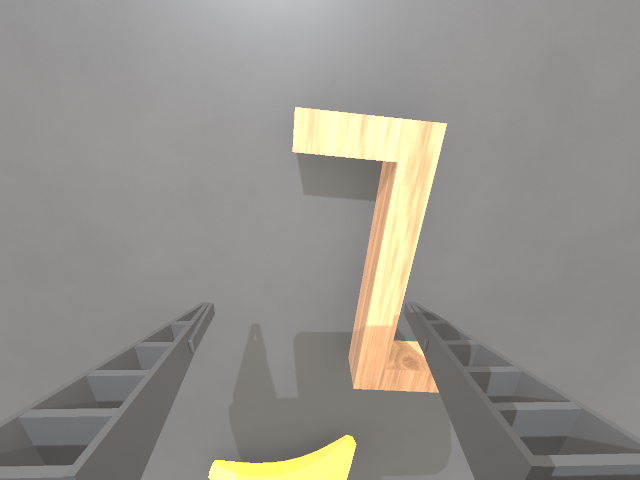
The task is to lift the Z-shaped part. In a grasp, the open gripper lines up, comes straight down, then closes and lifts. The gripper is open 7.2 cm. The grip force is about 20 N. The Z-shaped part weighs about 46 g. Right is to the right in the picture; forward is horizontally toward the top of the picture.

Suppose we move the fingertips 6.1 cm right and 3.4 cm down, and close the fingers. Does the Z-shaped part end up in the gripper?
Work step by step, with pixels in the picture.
Open fingertips: [361, 264] and [503, 265]
Their height above the table: 1.1 cm
Way in: clear.
The fingers overlap it by 1.2 cm from their tips.
Width at the pads: 1.5 cm
Once gripped, the pads press on it about 5° from head-on.
Weight: about 46 g
Center of mass: [384, 270], 0.3 cm horizontally from the middle of where it's gripped
The pads can hold that.
Answer: Yes.

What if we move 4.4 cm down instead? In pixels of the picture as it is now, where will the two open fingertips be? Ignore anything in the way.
[242, 256] and [378, 257]

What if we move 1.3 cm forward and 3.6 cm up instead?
[159, 354] and [456, 352]

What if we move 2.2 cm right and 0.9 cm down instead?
[276, 293] and [449, 293]
